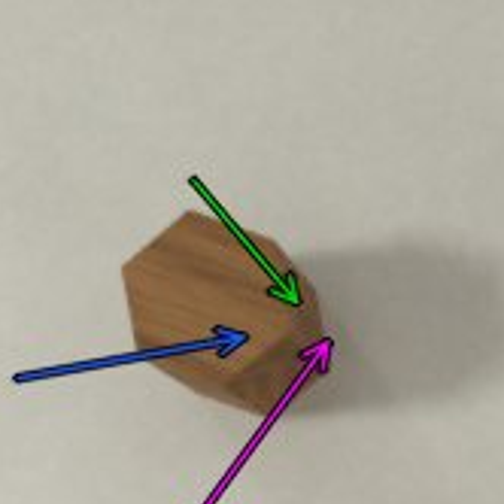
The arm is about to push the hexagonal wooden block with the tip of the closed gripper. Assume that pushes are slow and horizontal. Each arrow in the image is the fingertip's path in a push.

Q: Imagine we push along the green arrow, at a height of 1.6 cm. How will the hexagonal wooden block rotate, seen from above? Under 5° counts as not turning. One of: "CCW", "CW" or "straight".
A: CW
